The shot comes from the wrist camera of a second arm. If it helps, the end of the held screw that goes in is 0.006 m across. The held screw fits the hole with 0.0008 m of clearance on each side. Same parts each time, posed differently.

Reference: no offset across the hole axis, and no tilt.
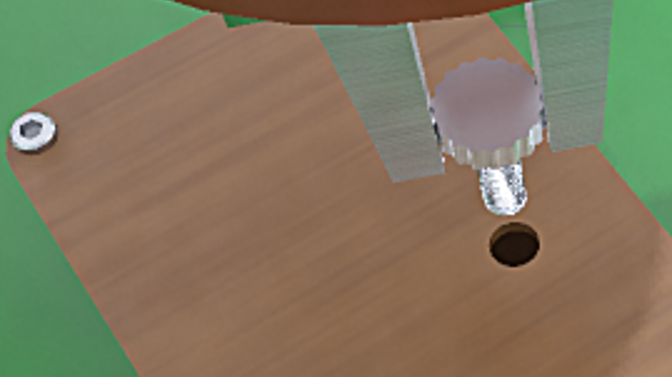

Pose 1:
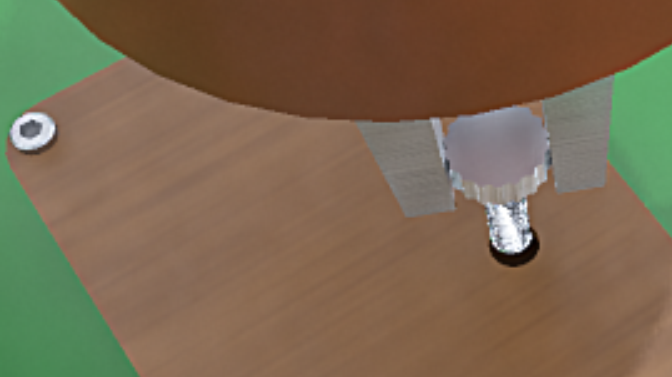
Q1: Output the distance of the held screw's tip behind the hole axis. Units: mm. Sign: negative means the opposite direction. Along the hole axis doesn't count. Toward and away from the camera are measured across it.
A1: 0.7

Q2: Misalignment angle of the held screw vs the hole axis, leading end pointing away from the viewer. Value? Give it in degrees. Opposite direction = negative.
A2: -3

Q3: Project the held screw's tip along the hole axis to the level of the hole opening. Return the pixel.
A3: (511, 240)

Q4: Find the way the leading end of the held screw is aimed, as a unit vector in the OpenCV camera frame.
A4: [-0.03, 0.50, 0.86]

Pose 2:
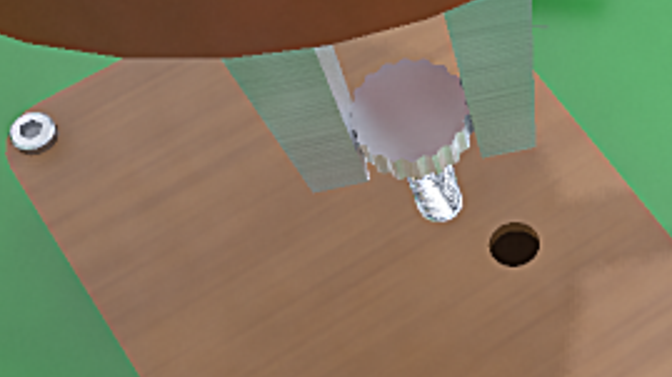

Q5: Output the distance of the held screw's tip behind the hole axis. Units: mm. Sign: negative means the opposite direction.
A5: -4.0

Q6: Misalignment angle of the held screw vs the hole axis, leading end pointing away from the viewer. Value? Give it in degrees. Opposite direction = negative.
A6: 2

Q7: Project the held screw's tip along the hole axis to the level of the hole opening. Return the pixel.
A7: (461, 280)

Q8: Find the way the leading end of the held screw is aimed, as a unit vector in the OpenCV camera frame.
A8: [-0.01, 0.42, 0.91]
